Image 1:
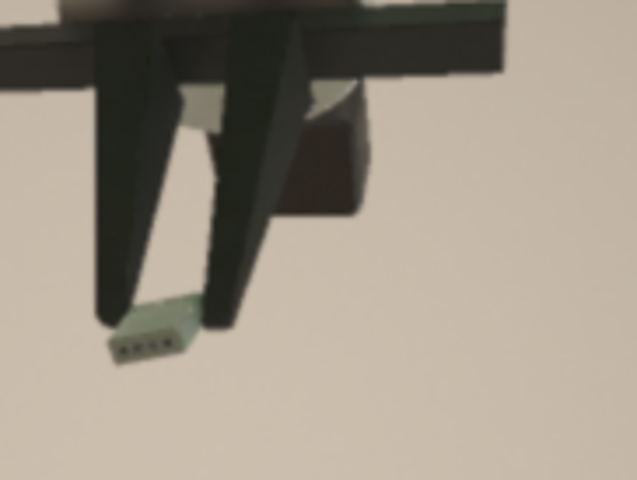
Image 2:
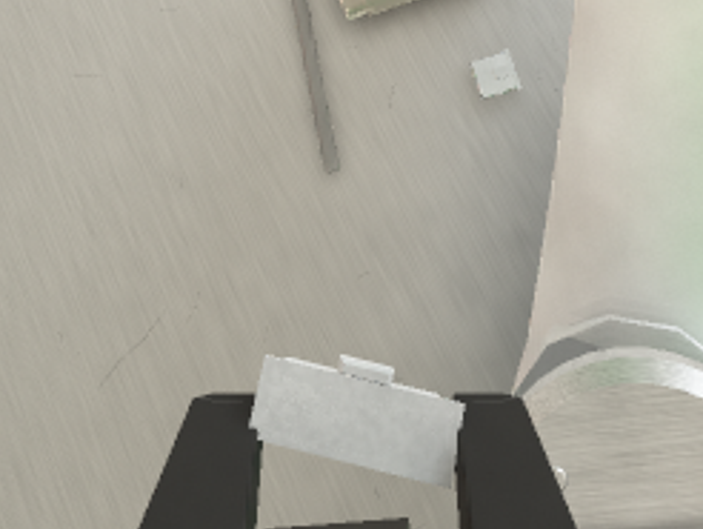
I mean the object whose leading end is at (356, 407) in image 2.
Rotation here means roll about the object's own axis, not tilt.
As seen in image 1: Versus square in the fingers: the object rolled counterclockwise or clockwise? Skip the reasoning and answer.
Counterclockwise

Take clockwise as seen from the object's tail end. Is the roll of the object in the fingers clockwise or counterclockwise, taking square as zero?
Clockwise
